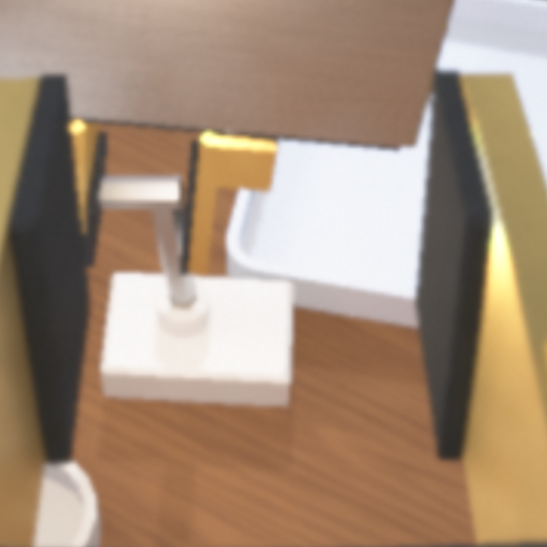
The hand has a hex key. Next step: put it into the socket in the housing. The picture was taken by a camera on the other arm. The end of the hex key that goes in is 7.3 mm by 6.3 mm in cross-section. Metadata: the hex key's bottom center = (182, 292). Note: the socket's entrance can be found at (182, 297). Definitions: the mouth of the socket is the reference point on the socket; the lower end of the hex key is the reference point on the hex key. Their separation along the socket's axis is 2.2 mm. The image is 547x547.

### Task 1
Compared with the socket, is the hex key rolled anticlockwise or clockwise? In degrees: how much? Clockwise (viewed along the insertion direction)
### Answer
Unclear from this view: probably between 7° clockwise and 22° anticlockwise. I'd look again from closer, or from another side.

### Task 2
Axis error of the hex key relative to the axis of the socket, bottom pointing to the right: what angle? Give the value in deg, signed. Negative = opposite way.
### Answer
+5

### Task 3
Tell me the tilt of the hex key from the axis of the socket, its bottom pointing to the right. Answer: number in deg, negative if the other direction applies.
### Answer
+5

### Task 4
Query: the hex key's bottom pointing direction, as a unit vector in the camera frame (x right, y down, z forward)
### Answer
[0.06, 0.62, 0.78]

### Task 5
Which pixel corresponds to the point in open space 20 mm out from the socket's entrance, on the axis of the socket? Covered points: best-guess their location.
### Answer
(180, 249)

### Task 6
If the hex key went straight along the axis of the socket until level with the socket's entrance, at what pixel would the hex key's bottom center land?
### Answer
(182, 297)

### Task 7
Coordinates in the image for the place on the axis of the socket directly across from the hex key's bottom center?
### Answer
(182, 292)
